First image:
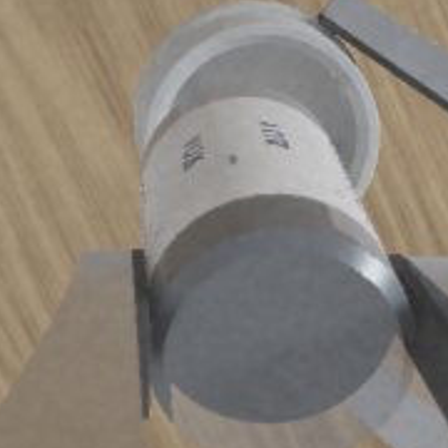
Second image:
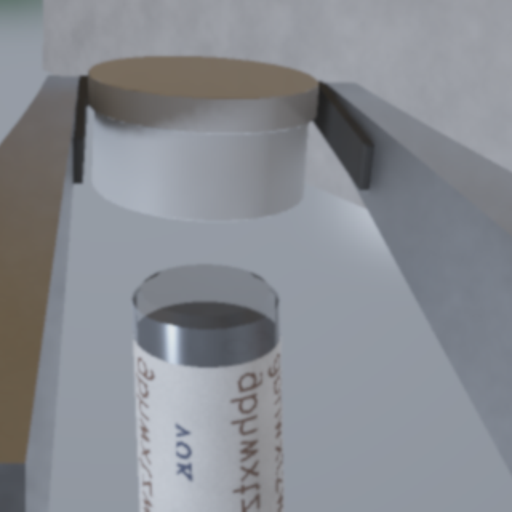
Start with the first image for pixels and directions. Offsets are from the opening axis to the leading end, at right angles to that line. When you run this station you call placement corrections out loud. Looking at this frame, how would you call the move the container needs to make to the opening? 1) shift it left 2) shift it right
2
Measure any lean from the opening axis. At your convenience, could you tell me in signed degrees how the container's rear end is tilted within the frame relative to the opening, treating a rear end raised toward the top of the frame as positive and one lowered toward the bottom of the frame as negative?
-5°
